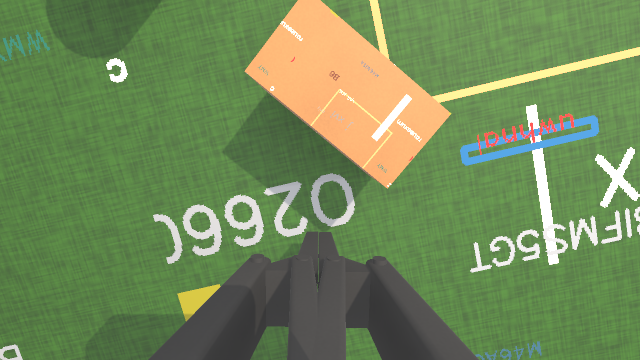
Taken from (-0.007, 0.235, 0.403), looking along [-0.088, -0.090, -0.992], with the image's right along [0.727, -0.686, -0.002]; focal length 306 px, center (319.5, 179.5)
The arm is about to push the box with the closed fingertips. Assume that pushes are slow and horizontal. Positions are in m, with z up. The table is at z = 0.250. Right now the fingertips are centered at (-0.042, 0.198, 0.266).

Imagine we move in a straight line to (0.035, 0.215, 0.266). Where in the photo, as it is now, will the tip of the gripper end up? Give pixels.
(420, 107)

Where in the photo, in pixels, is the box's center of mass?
(343, 101)

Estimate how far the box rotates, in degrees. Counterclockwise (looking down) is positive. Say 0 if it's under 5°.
62
